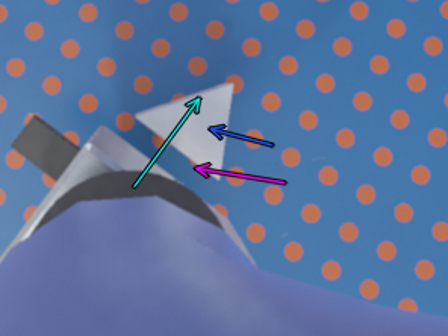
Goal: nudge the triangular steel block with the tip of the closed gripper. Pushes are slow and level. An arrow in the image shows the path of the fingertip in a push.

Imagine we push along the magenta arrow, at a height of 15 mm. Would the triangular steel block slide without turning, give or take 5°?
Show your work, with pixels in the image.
The push goes from (284, 182) to (196, 168).
In the image, it goes mostly left.
The center of mass is at (193, 124).
The push's line passes below the center of mass.
Pushing left, below the center of mass, turns it clockwise.
Answer: No
